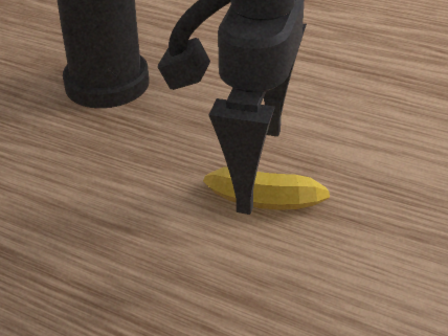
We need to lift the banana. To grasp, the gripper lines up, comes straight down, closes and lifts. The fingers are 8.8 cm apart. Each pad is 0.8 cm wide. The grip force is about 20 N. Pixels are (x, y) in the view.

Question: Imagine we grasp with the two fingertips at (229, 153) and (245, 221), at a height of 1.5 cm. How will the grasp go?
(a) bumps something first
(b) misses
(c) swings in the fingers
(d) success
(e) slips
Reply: e
